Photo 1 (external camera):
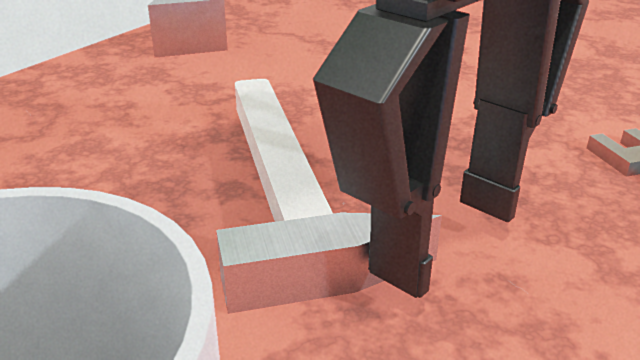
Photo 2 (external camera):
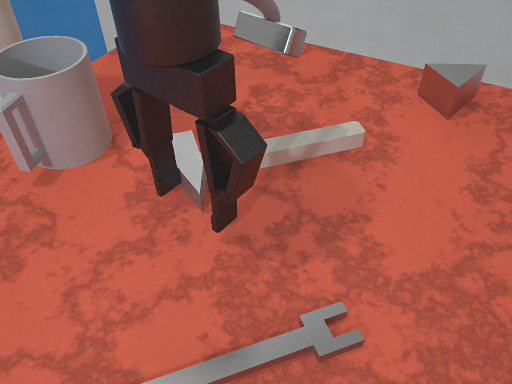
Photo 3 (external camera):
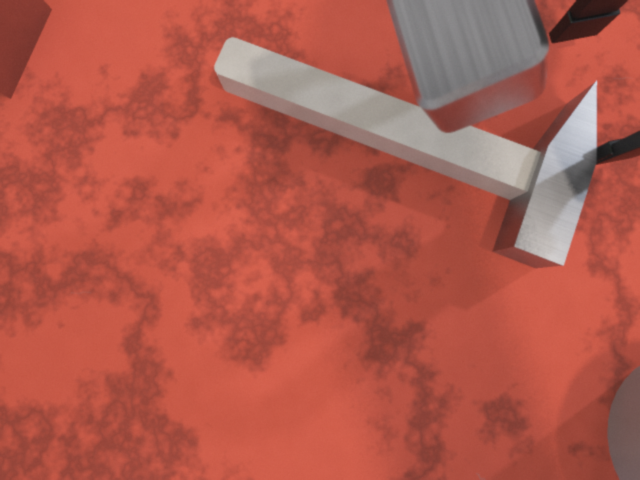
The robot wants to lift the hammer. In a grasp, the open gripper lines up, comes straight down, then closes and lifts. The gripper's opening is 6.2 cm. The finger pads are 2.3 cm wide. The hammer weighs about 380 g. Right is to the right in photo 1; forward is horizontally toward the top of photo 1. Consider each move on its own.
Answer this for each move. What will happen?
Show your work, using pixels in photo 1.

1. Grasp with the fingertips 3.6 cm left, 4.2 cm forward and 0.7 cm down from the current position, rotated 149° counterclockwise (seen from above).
Open fingertips: (294, 211) and (414, 192)
Their height above the table: 0.6 cm
Way in: a finger hits the hammer at (287, 179).
Answer: A finger hits the hammer on the way in.

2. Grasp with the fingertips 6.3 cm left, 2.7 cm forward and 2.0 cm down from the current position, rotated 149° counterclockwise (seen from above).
Open fingertips: (237, 252) and (361, 231)
Their height above the table: -0.7 cm
Way in: a finger hits the table at (230, 226).
Answer: A finger hits the table on the way in.

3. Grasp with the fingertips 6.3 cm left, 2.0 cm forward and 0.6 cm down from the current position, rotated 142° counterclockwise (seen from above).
Open fingertips: (232, 232) and (365, 220)
Their height above the table: 0.7 cm
Way in: clear.
The fingers overlap it by 1.2 cm from their tips.
Width at the pads: 2.3 cm
Once gripped, the pads press on it head-on.
Weight: about 380 g
Center of mass: (308, 243), 2.0 cm horizontally from the middle of where it's gripped
The pads can hold that.
Answer: It's held firmly, and lifts cleanly.
